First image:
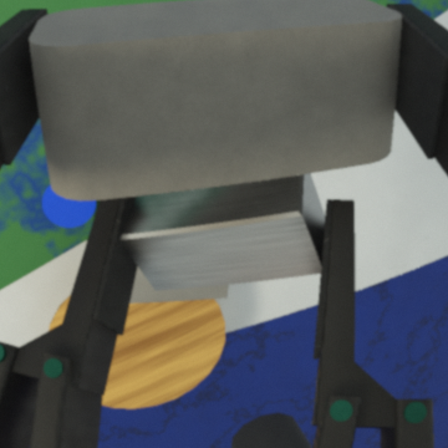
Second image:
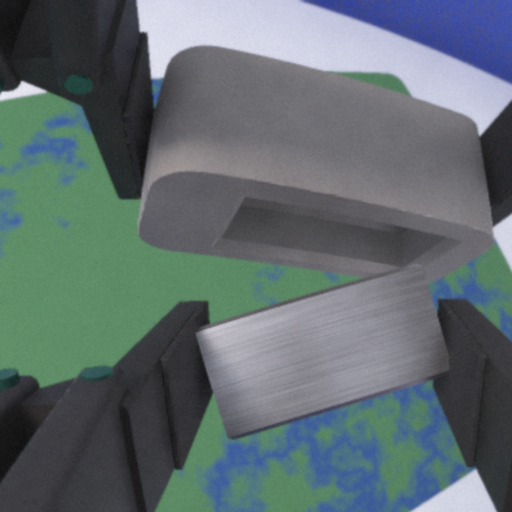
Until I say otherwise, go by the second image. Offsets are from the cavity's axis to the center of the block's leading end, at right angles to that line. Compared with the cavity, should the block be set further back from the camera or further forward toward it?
Further back

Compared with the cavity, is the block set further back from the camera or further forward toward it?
Further forward

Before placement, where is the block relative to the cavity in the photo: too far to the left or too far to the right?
It's too far to the left.

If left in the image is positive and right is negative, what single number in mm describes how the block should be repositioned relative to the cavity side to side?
-6.2 mm

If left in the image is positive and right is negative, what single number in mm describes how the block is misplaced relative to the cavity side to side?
+6.2 mm

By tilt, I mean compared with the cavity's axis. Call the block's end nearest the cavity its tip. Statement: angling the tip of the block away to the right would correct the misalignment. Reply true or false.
true

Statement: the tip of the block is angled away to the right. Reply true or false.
false

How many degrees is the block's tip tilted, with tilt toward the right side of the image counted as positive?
-15.9°

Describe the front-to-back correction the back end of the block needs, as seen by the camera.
Leaning toward the camera
